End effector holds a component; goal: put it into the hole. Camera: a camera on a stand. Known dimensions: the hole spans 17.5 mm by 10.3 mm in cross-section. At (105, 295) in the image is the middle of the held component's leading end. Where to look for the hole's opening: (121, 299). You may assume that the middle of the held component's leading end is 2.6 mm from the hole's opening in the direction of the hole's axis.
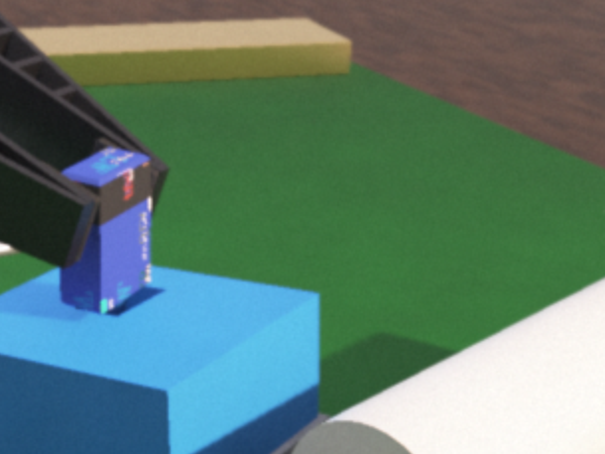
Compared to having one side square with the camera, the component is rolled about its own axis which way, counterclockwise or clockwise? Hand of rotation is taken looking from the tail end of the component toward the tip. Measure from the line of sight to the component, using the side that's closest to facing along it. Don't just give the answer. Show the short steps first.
Across its tip, its midline runs from (88, 290) to (123, 300)
Square to the camera, that would run from (85, 295) to (126, 294)
So it's rolled about 34° clockwise
Answer: Clockwise
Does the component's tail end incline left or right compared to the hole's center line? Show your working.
Tip at (105, 295)
20 mm back along its center line: (104, 198)
If it were straight, that would be at (100, 195)
The difference has a component of 4.3 px right
At about 5.33 px/mm, that's 4.3 / 5.33 = 0.8 mm
Its tail end leans asin(0.8 / 20) = 2° that way, so its tip points left
Answer: Right
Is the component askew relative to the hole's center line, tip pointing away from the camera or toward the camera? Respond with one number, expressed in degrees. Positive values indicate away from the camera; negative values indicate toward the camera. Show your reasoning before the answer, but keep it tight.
Tip at (105, 295)
20 mm back along its center line: (104, 198)
If it were straight, that would be at (100, 195)
The difference has a component of 3.1 px toward the camera
At about 1.4 px/mm, that's 3.1 / 1.4 = 2.2 mm
Its tail end leans asin(2.2 / 20) = 6° that way, so its tip points away from the camera
Answer: 6
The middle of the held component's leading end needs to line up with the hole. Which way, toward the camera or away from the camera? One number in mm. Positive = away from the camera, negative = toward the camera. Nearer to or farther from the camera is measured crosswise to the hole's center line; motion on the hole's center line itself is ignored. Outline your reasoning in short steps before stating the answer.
Tip at (105, 295), hole at (121, 299)
Gap along the axis ≈ 2.6 mm
Pushed straight in, it lands at (106, 307)
Its miss has a component of 8.1 px toward the camera
Scale that way ≈ 1.71 px/mm
Offset = 8.1 / 1.71 = 4.7 mm
Answer: 4.7
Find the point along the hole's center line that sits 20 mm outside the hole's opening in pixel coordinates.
(116, 200)
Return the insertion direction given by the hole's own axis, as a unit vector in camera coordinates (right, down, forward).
[0.06, 0.93, 0.36]
